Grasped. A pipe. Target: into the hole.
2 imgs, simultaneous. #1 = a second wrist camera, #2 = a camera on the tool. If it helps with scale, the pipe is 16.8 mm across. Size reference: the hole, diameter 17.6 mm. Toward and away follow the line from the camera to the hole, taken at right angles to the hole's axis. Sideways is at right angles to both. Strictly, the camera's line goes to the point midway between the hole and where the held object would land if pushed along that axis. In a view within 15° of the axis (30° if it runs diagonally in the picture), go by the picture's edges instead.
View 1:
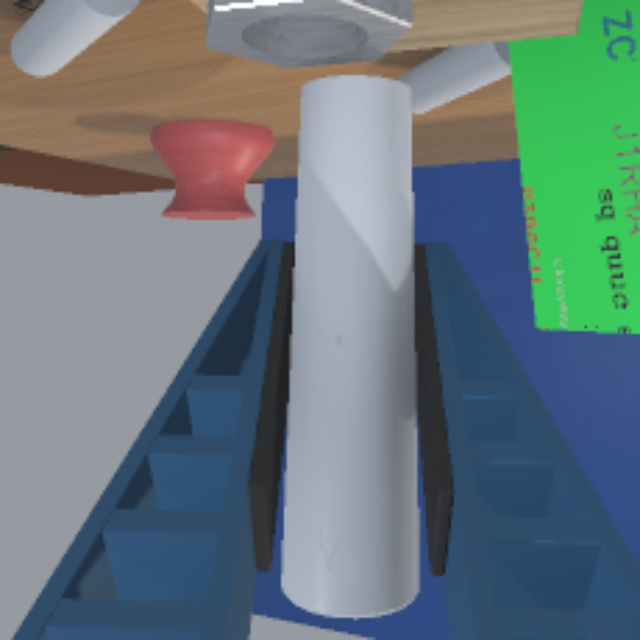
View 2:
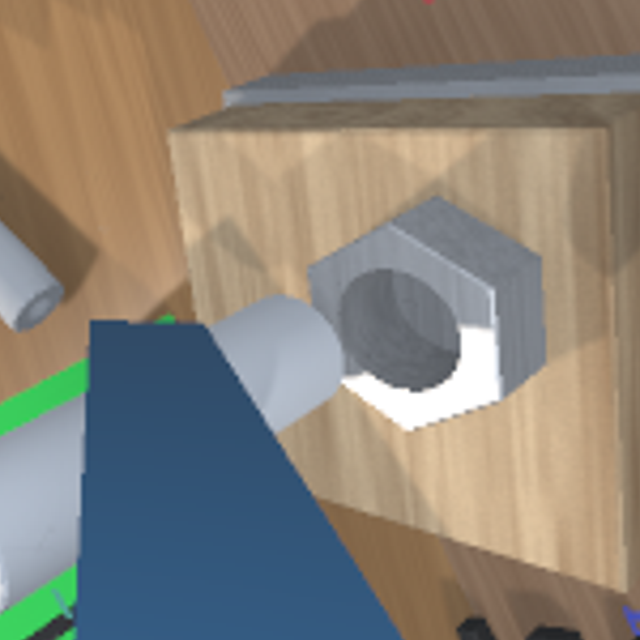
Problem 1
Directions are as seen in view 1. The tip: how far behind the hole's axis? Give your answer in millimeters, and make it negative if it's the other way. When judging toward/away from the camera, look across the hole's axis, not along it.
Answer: 12.6
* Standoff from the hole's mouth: 4.1 mm
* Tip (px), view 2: x=291, y=350
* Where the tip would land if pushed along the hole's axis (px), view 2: x=308, y=339
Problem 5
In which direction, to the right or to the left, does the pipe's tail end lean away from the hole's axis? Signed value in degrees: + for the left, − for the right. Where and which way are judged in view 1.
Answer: 1
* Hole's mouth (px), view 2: x=397, y=331
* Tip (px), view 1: x=356, y=90
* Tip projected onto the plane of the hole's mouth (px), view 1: x=355, y=65
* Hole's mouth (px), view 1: x=305, y=38
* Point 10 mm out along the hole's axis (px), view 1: x=304, y=108
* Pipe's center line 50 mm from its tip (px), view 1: x=351, y=468
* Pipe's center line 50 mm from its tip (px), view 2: x=36, y=500
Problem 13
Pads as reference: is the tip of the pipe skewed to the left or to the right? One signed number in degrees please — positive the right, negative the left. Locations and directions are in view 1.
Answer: 0
